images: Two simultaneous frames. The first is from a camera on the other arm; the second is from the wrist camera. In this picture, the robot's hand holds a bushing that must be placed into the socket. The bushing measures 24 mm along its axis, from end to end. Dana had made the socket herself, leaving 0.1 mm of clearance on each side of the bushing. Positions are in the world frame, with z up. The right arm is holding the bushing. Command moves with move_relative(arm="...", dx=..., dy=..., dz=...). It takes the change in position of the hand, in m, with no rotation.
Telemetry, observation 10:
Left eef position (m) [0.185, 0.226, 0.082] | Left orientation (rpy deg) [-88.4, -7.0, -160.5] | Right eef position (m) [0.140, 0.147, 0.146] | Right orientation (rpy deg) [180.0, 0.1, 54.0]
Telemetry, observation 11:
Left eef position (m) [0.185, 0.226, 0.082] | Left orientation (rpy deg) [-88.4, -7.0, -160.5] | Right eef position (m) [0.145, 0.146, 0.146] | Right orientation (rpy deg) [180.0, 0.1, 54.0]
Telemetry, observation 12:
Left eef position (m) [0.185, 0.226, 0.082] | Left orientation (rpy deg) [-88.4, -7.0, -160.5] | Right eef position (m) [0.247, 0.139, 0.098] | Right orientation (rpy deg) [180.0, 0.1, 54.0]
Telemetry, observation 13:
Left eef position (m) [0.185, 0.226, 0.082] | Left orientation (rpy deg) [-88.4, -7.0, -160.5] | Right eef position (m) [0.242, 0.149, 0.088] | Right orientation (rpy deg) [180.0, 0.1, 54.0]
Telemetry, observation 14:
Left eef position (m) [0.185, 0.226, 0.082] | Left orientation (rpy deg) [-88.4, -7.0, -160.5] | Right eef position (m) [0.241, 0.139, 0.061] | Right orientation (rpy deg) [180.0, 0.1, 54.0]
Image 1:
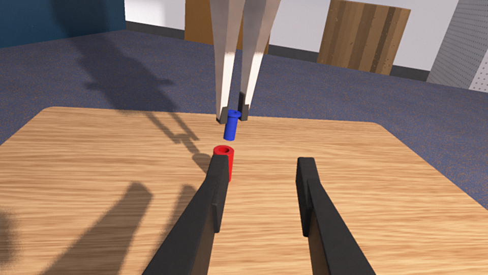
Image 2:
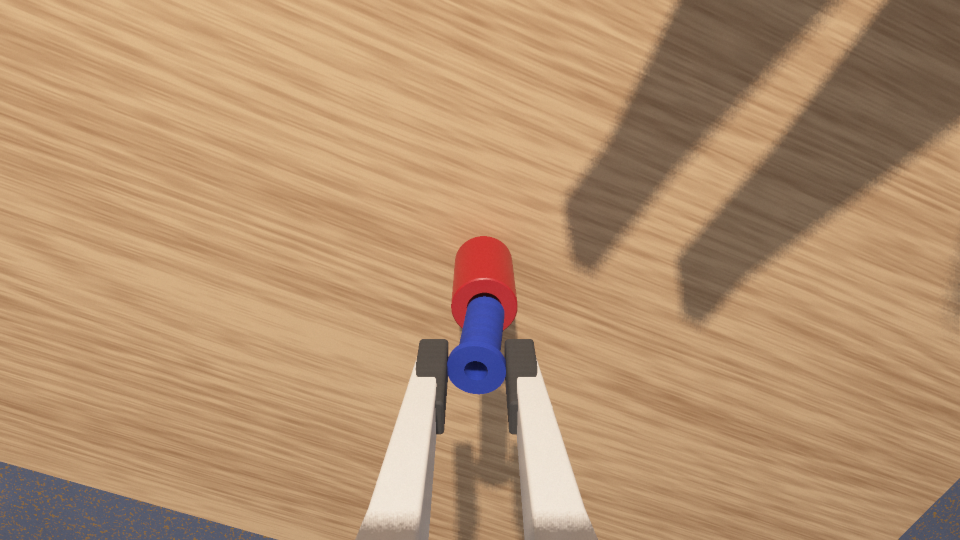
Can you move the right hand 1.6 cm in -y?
move_relative(arm="right", dx=0.000, dy=-0.016, dz=0.000)
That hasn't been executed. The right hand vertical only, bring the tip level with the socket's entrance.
move_relative(arm="right", dx=0.000, dy=0.000, dz=-0.015)
